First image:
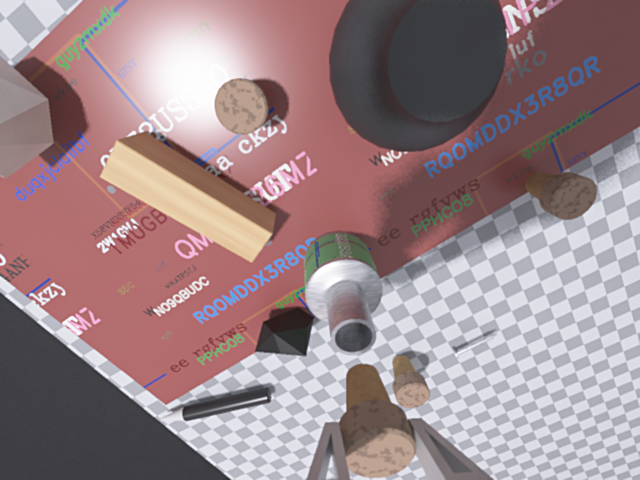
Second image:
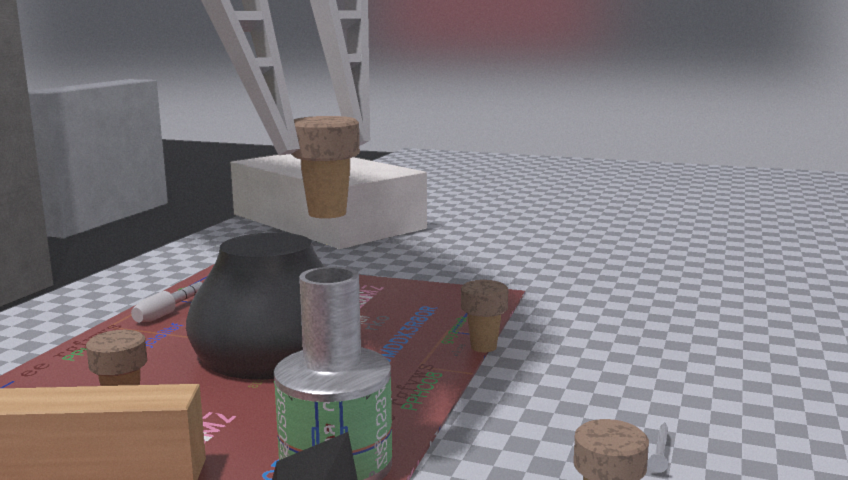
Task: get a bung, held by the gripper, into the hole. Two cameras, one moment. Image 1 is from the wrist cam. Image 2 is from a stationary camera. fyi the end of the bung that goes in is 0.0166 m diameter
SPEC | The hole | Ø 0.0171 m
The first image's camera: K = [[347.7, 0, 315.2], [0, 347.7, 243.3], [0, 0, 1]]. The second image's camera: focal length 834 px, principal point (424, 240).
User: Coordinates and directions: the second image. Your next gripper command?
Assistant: It's lined up and straight, so push it straight in.
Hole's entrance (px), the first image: (353, 337)
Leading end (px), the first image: (362, 375)
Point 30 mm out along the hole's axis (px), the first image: (365, 391)
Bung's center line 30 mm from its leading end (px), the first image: (378, 449)
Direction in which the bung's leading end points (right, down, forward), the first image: [-0.05, -0.42, 0.90]
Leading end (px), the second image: (327, 213)
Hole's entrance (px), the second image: (329, 275)
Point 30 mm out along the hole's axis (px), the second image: (326, 191)
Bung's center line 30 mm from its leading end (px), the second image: (324, 126)
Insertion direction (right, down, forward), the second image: [0.01, 0.96, 0.27]
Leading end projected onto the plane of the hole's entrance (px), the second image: (329, 275)
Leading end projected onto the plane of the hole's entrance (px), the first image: (353, 337)
